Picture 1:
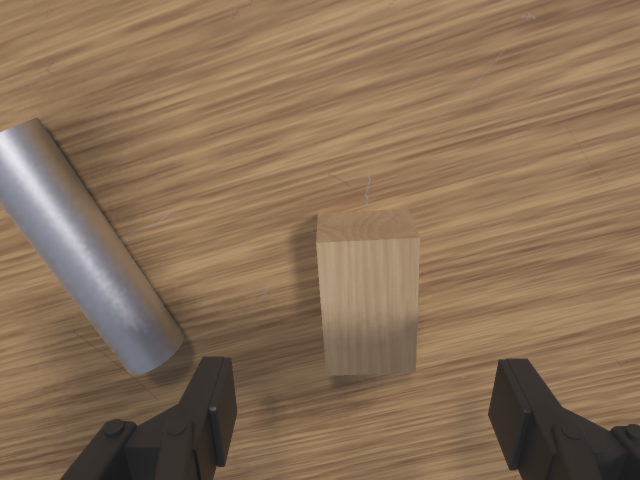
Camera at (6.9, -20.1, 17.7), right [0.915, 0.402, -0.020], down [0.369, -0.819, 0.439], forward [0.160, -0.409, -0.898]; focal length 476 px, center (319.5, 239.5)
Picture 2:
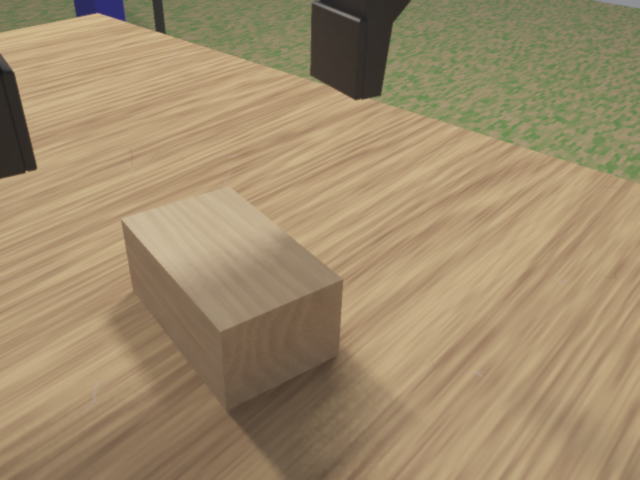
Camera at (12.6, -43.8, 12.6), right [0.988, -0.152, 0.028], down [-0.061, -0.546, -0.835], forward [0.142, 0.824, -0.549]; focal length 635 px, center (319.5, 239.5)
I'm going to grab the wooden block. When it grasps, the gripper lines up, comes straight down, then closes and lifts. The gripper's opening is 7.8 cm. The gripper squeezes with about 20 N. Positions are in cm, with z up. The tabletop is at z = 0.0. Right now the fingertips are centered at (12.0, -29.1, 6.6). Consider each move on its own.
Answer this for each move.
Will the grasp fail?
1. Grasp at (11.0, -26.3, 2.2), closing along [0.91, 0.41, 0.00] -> No.
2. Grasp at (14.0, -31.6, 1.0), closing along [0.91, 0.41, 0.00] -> No.
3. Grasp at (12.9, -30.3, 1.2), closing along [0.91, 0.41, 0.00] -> No.
